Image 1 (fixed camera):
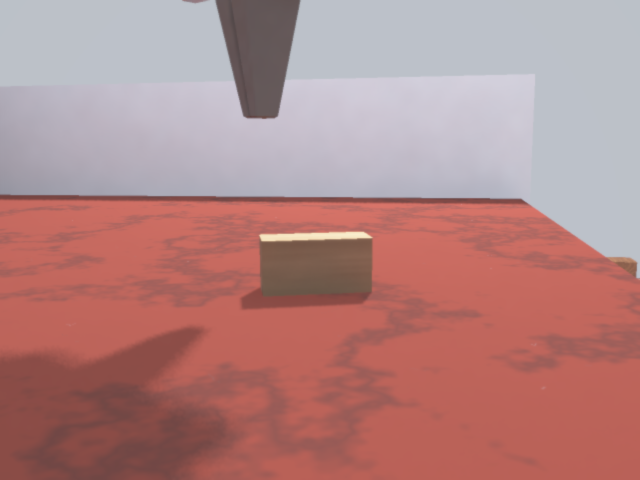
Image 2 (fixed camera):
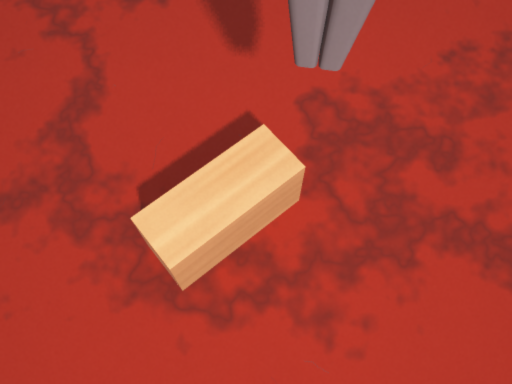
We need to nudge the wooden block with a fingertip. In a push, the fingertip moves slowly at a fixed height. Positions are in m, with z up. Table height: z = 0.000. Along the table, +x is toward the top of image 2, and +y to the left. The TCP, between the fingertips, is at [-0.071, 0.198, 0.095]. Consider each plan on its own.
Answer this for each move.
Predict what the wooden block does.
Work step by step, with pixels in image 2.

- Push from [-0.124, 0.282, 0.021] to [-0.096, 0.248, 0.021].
Center of mass: [222, 208]
Path: [51, 322] to [159, 243]
Looking along the push, its line passes 0.002 m left of the center of mass.
That leaves almost no lever to turn it.
Answer: It slides along with almost no turn.

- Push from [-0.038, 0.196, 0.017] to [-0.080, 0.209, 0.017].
Center of mass: [222, 208]
Path: [297, 112] to [269, 206]
Looking along the push, its line passes 0.017 m left of the center of mass.
Pushing on the left turns it clockwise.
Answer: It slides, and turns clockwise by about 30° (seen from above).

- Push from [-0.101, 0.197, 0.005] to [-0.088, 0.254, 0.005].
Center of mass: [222, 208]
Path: [300, 267] to [153, 237]
Looking along the push, its line passes 0.014 m left of the center of mass.
Pushing on the left turns it clockwise.
Answer: It slides, and turns clockwise by about 25° (seen from above).
